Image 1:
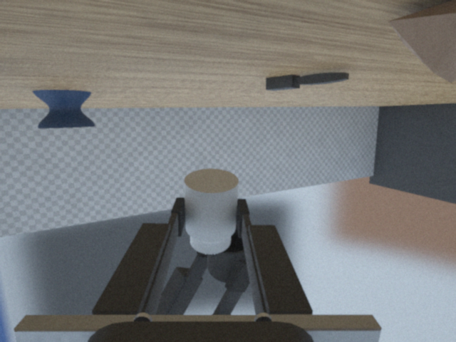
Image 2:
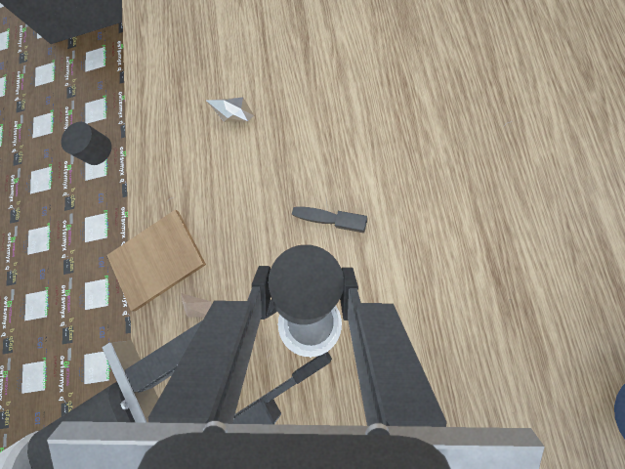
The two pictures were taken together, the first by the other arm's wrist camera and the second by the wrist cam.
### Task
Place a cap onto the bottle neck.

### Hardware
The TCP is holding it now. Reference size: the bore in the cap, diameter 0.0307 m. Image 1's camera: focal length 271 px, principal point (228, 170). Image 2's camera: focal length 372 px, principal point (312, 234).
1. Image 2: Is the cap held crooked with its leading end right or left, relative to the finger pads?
Left
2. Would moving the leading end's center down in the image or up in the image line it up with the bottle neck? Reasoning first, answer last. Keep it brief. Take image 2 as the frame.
Leading end at (303, 291), bottle neck at (310, 321)
Gap along the axis ≈ 0.7 mm
Pushed straight on, it lands at (303, 291)
Its miss has a component of 29.9 px up in the image
Scale that way ≈ 1.96 px/mm
Offset = 29.9 / 1.96 = 15.3 mm
Final answer: Down
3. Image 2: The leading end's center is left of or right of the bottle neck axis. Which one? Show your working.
Leading end at (303, 291), bottle neck at (310, 321)
Gap along the axis ≈ 0.7 mm
Pushed straight on, it lands at (303, 291)
Its miss has a component of 7.0 px left
Scale that way ≈ 1.93 px/mm
Offset = 7.0 / 1.93 = 3.6 mm
Final answer: Left
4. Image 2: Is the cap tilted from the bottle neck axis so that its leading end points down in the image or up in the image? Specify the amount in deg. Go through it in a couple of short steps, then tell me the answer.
Leading end at (303, 291)
20 mm back along its center line: (305, 284)
If it were straight, that would be at (304, 284)
The difference has a component of 0.7 px up in the image
At about 2.12 px/mm, that's 0.7 / 2.12 = 0.3 mm
Its rear end leans asin(0.3 / 20) = 1° that way, so its leading end points down in the image
Final answer: Down, 1 degree
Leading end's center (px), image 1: (230, 237)
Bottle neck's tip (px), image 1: (210, 240)
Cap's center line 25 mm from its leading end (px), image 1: (229, 262)
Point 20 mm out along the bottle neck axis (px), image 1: (210, 262)
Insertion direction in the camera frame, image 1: [0.04, -0.91, -0.42]
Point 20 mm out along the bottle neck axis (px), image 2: (311, 318)
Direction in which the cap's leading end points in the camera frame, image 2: [-0.06, 0.31, 0.95]
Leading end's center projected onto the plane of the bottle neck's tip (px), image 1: (231, 236)
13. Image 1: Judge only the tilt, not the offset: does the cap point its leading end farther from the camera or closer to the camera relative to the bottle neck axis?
Closer
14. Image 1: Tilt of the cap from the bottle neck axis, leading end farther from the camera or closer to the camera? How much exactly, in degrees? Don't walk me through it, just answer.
Closer, 2 degrees
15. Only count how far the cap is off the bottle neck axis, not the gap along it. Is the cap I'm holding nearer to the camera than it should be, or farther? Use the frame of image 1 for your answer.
It's farther than it should be.
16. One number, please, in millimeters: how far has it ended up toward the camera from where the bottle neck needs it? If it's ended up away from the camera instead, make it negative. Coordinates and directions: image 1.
-5.5 mm
